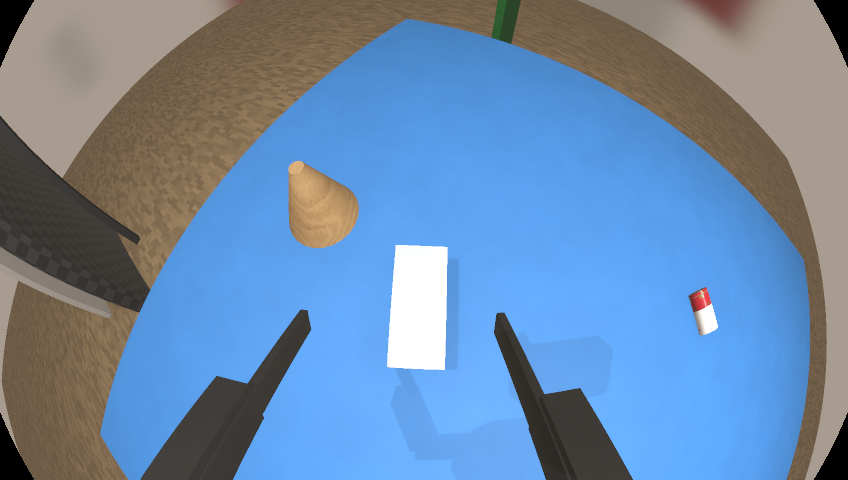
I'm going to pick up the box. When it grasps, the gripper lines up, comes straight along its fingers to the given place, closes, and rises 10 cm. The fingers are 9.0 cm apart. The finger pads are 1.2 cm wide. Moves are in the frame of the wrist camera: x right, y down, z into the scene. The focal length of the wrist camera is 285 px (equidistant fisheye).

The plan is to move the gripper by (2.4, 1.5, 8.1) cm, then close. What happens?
It's held firmly, and lifts cleanly.

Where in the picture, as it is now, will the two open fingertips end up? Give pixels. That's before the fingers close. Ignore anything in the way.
(381, 311) and (498, 310)
